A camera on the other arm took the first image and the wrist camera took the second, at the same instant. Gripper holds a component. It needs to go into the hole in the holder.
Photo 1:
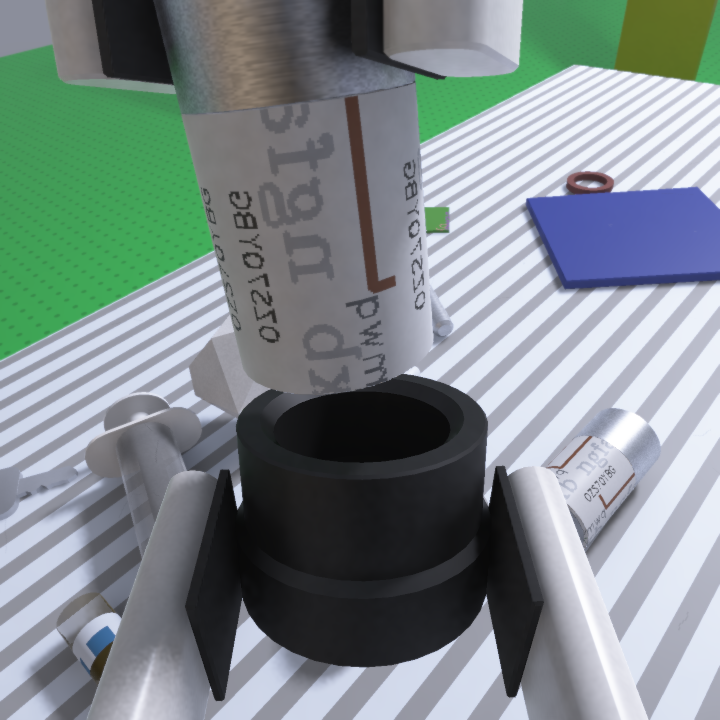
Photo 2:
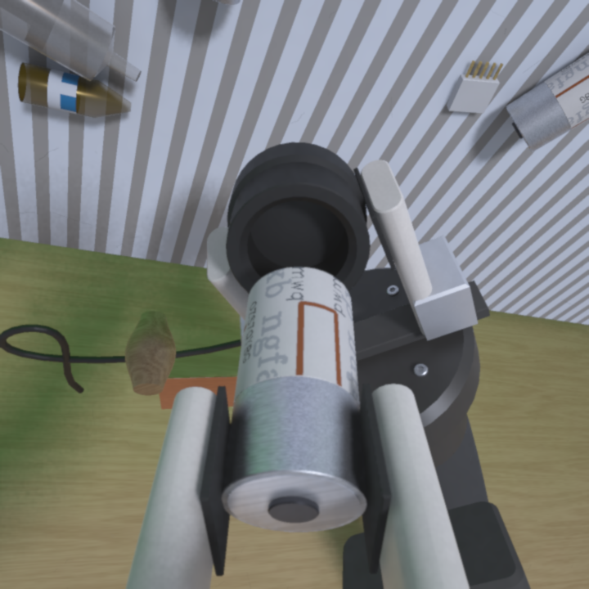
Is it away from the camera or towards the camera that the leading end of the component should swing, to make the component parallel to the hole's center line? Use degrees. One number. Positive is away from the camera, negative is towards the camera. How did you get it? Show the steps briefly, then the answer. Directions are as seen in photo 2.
If it were straight, the component would be seen about 35° from end-on
It's seen about 45° from end-on
Its rear end leans 45 - 35 = 10° away from the camera, so its leading end points towards the camera
=> 10
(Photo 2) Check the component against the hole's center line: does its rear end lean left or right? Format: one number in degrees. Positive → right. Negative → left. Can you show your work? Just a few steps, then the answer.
Leading end at [299, 305]
50 mm back along its center line: [293, 506]
If it were straight, that would be at [305, 479]
The difference has a component of 12.7 px left
At about 5.85 px/mm, that's 12.7 / 5.85 = 2.2 mm
Its rear end leans asin(2.2 / 50) = 3° that way, so its leading end points right
=> -3
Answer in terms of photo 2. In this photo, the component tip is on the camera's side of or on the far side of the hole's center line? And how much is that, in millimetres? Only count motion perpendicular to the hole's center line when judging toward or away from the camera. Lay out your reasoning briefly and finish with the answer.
Photo 2: leading end at [299, 305], hole at [298, 252]
Photo 1: leading end at [337, 346], hole at [361, 412]
Let g be the gap along the axis, d the offset away from photo 2's camera, and s the offset to the right in photo 2
s ≈ -0.1 mm
In photo 2 it looks 13.3 mm out along the axis: 0.48 g + 0.88 d = 13.3
In photo 1 it looks 9.0 mm out along the axis: 0.91 g - 0.38 d - 0.16 s = 9.0
Solving: g = 13.2 mm, d = 7.9 mm
=> Far side, 7.9 mm
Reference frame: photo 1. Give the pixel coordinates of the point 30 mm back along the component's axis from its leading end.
[300, 108]
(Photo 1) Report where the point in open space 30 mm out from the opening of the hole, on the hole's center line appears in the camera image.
[359, 214]
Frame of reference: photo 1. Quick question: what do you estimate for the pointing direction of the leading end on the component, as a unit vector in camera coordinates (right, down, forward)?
[0.12, 0.88, 0.46]
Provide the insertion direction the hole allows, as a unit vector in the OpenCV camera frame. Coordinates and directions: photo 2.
[-0.01, -0.56, 0.83]
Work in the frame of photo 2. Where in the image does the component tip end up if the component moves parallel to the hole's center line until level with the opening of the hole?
[298, 277]
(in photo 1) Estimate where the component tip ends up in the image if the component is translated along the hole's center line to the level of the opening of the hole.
[340, 434]
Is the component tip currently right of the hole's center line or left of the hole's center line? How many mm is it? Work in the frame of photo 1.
Left, 3.3 mm
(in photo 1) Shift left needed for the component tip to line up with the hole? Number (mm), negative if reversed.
-3.3
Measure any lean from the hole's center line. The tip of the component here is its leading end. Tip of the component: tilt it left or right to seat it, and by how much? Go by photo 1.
Left by 6°
